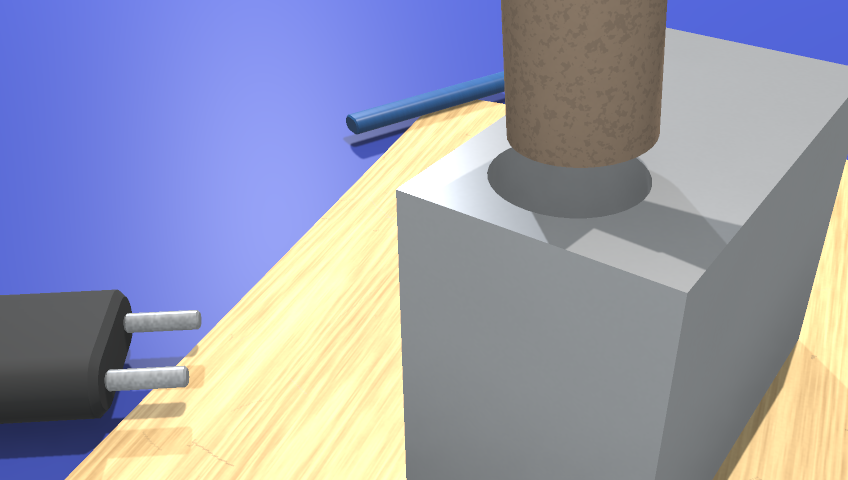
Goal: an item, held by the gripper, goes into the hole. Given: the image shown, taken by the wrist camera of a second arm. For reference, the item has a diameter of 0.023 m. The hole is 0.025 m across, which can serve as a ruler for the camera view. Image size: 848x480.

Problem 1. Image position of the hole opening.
(568, 175)
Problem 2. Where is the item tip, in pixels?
(582, 131)
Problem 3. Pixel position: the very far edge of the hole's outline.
(572, 138)
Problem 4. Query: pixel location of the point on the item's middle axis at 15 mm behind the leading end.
(582, 37)
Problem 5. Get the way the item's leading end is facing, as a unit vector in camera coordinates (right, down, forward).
[0.09, 0.83, 0.55]
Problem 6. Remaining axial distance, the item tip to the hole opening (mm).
5.8 mm
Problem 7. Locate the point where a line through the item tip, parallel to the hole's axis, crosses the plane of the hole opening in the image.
(579, 165)
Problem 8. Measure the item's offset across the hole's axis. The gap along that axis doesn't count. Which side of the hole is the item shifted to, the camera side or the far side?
The far side, 3.6 mm.
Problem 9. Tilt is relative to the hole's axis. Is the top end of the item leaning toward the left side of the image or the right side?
Left side
